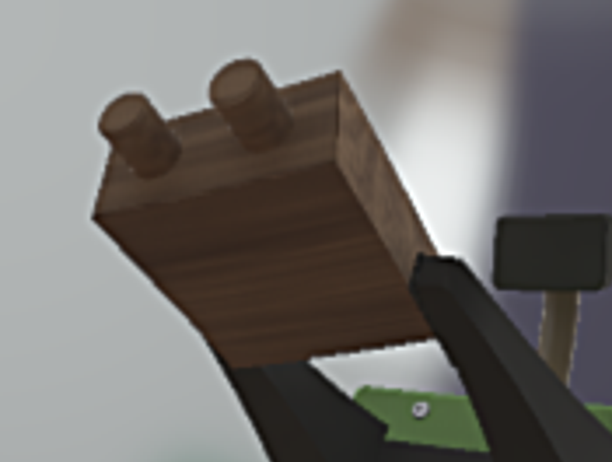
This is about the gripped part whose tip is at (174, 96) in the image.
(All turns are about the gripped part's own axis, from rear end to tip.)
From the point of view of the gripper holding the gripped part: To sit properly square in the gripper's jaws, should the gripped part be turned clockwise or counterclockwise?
counterclockwise
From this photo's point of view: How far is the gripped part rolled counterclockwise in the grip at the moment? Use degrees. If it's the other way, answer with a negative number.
+14.3
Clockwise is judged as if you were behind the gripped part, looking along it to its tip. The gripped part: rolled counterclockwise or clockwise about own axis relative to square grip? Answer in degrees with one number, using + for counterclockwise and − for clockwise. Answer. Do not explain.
-14.3
